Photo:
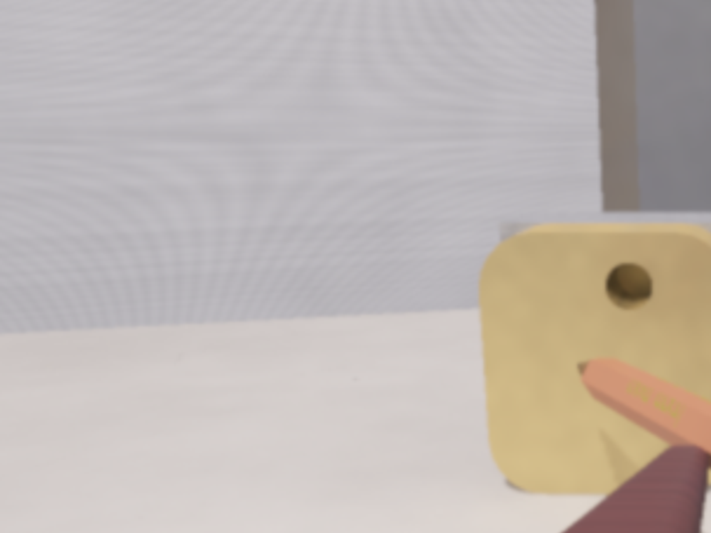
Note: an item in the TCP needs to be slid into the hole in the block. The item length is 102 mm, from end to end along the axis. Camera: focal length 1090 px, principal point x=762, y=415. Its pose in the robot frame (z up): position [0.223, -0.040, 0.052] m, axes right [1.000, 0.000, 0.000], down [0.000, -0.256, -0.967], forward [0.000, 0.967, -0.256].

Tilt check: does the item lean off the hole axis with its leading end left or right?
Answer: left
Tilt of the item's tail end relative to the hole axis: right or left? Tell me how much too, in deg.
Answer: 23° right
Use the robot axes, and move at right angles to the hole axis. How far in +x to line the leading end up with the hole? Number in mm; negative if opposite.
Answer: 7.8
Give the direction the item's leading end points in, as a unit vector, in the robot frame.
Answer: [-0.40, 0.92, -0.07]
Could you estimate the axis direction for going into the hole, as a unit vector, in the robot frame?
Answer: [0.00, 1.00, 0.00]
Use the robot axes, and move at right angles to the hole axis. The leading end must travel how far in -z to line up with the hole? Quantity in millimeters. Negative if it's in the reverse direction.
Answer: -12.5
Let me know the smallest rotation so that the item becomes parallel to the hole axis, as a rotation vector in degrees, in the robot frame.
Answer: [4, 0, -23]
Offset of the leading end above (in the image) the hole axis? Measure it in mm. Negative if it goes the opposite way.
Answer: -12.5
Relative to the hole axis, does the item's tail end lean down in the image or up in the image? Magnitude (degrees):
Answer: 4° up
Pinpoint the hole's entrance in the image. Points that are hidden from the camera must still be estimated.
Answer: x=628, y=286
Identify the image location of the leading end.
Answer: x=578, y=365
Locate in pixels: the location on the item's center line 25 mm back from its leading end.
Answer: x=613, y=383
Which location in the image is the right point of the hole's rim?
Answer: x=652, y=286
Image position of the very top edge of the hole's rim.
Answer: x=628, y=262
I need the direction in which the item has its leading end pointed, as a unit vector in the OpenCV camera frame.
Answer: [-0.40, -0.17, 0.90]
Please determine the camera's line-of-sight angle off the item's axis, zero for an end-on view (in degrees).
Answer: 16
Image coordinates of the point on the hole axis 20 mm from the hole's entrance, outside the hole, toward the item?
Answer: x=616, y=301
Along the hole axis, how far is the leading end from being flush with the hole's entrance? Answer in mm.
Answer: Hard to tell from nearly end-on: about 9 to 33 mm. A side view would settle it.
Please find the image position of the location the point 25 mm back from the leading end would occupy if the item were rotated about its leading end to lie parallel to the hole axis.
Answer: x=555, y=395
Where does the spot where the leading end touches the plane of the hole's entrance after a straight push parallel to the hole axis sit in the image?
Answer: x=594, y=345
